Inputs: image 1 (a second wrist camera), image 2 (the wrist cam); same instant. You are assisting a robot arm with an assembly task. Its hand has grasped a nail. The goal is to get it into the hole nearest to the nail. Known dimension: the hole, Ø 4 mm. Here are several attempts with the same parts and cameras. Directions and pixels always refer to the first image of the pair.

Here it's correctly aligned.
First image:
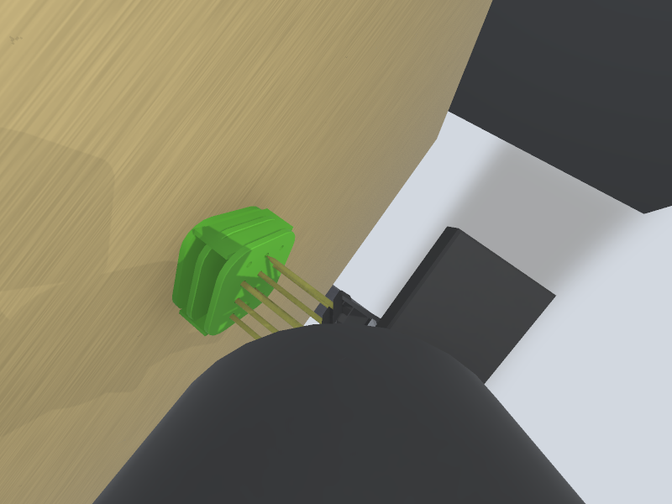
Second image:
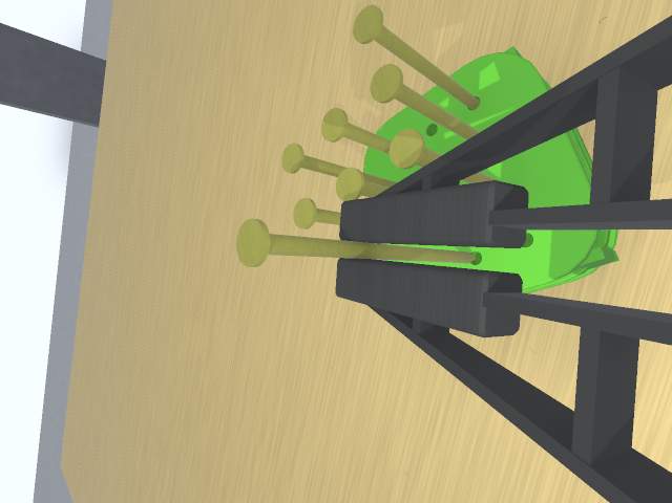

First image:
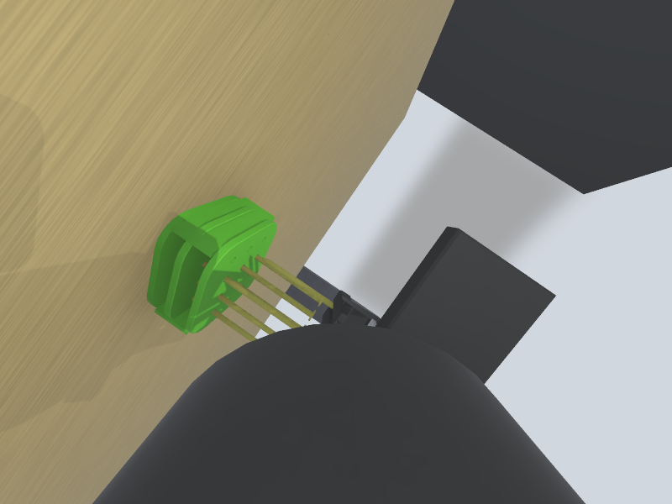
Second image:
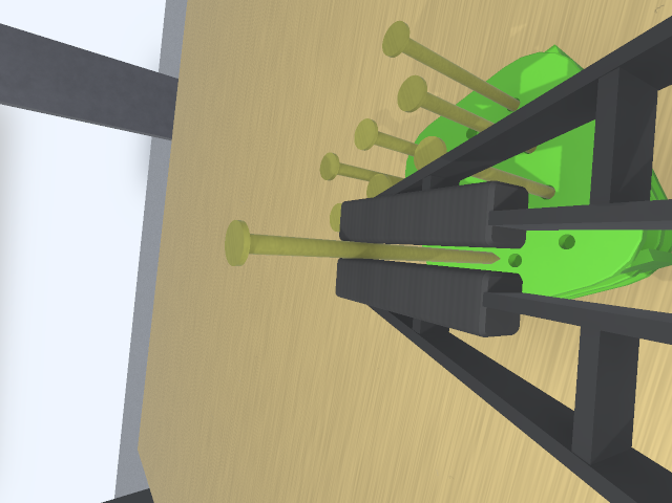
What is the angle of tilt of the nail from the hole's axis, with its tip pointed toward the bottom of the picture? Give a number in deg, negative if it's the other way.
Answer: 0
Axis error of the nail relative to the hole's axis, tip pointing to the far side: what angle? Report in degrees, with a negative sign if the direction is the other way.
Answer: 0
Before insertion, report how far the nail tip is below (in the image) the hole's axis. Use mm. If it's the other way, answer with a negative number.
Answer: 0.1
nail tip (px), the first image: (261, 257)
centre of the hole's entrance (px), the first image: (249, 249)
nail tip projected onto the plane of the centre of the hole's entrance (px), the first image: (249, 249)
